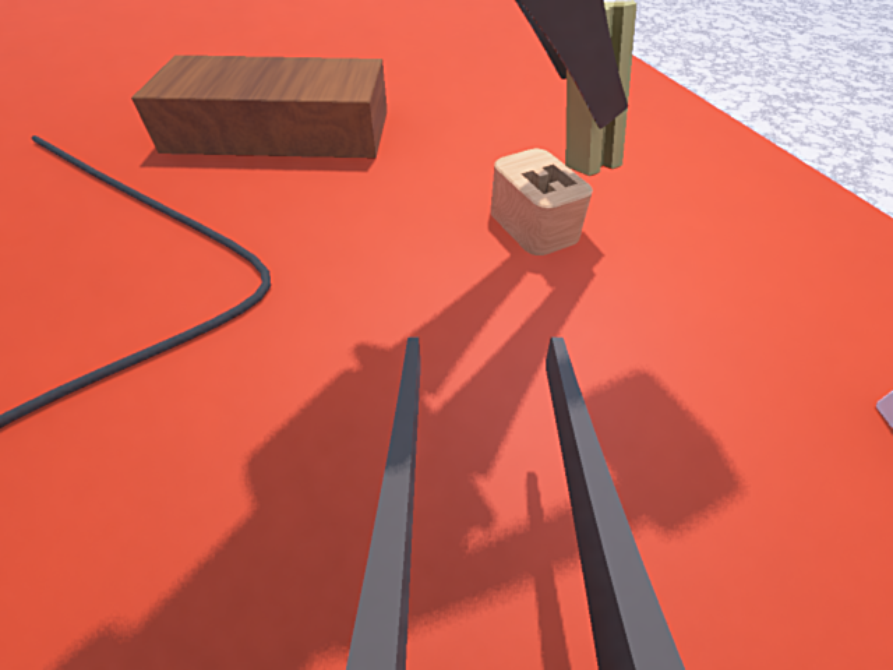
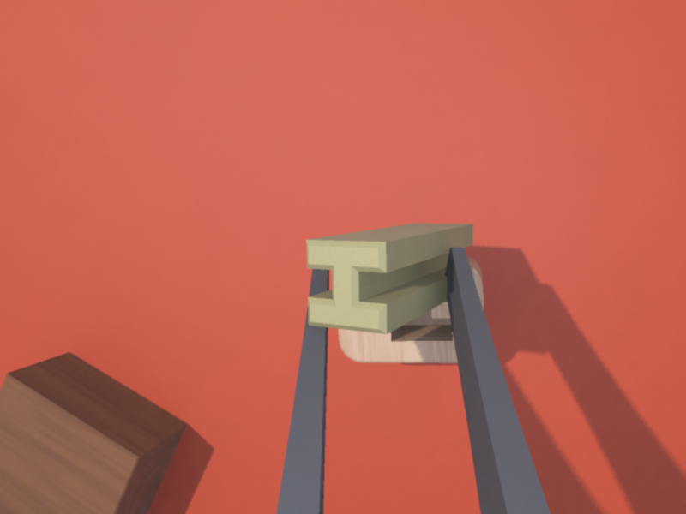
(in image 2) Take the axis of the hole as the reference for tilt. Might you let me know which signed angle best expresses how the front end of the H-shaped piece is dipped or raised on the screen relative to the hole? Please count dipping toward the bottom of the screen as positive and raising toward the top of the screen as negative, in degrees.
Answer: -2°

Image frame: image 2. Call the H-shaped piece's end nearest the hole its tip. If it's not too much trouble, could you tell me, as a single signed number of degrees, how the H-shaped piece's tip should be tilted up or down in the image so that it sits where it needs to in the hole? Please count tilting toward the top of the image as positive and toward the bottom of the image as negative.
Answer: -2°

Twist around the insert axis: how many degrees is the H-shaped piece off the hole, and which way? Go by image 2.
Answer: 3°, clockwise

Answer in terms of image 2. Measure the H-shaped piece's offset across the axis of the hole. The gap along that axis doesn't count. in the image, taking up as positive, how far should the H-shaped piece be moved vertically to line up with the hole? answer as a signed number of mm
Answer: -19.7 mm

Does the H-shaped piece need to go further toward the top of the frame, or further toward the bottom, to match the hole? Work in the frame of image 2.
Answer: Further toward the bottom

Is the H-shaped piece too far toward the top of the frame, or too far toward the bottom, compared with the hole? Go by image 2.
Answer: Too far toward the top

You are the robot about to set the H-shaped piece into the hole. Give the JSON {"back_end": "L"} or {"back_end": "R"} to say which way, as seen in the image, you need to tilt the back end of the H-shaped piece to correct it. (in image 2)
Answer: {"back_end": "R"}

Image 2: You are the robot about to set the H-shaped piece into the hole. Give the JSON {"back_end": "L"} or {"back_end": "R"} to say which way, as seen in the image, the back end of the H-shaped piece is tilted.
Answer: {"back_end": "L"}

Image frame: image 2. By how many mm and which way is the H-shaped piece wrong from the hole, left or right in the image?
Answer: 8.0 mm right

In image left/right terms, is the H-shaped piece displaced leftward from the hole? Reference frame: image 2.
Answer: No

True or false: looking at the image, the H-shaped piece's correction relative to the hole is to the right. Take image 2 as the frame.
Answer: False
